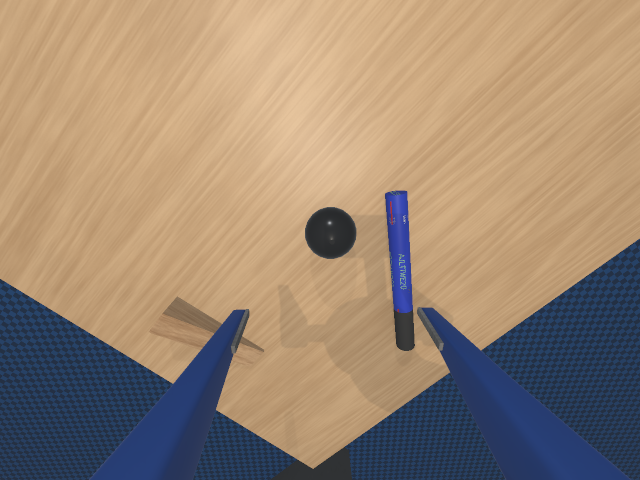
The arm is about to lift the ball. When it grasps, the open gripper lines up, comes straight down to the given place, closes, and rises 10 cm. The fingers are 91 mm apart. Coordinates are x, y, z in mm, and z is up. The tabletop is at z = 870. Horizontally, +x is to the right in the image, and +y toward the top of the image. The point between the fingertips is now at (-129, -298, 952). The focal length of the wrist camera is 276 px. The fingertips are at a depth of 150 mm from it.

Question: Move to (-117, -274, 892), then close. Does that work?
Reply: Yes.
